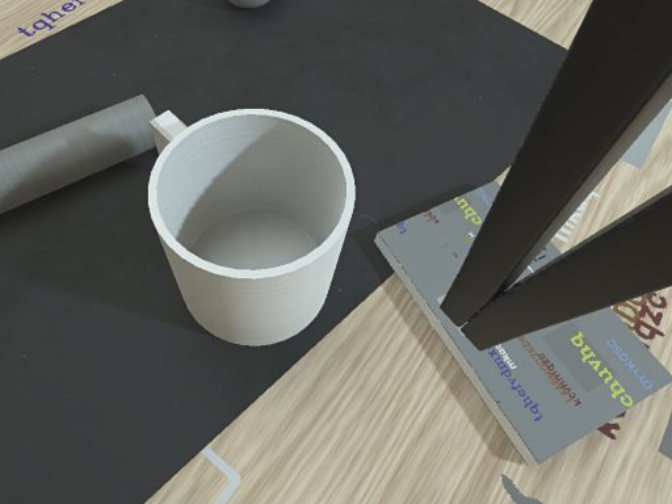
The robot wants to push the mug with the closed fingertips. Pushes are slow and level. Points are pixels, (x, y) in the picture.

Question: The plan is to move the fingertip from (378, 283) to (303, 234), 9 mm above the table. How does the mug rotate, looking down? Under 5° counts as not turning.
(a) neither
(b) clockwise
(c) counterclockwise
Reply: c
